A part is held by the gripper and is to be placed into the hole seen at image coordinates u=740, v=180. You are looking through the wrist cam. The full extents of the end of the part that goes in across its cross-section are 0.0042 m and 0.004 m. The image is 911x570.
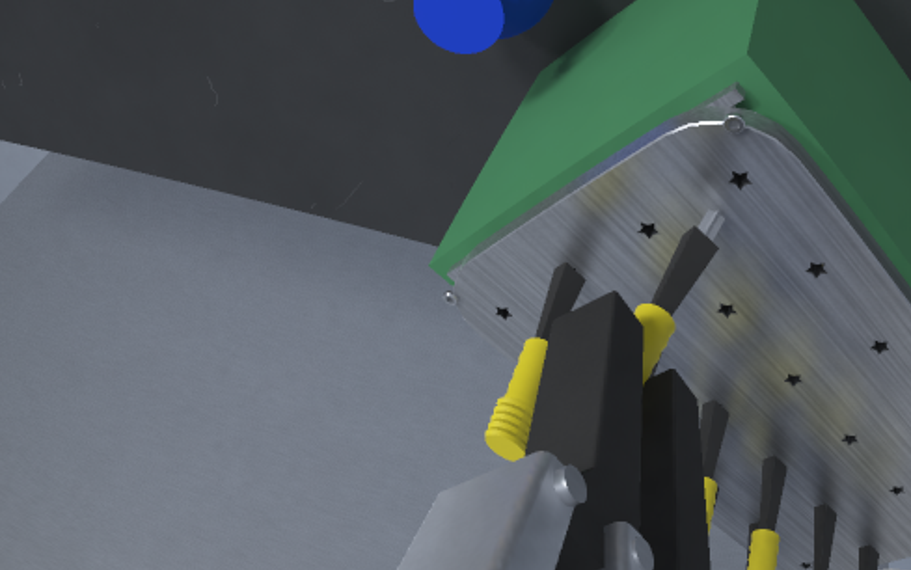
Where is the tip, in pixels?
(715, 215)
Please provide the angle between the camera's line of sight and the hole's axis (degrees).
36
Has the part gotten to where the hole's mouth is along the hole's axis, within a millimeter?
Yes
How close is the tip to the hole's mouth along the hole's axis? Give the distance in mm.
0.5 mm
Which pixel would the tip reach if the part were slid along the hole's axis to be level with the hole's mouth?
(716, 214)
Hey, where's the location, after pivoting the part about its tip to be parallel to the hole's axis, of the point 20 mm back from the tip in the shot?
(702, 276)
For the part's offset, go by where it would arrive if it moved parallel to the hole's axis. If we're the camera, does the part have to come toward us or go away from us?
toward us
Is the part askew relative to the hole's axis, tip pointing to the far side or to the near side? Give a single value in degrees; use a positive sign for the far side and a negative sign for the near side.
0
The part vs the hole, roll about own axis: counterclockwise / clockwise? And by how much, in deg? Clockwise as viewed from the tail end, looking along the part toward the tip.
Unclear from this view: probably between 4 deg clockwise and 24 deg counterclockwise. A closer look or another angle would help.
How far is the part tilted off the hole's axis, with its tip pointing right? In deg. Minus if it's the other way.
12
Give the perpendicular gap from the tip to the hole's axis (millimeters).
11.2
